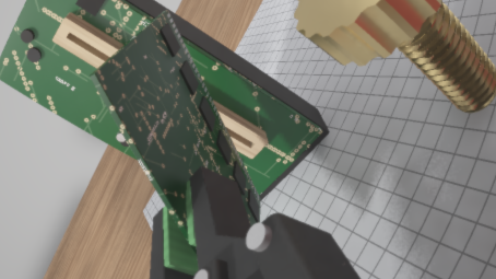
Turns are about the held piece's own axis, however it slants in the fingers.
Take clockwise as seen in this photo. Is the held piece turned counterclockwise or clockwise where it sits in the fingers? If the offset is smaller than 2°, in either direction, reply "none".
clockwise

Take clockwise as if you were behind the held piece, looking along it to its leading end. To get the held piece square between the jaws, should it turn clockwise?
no
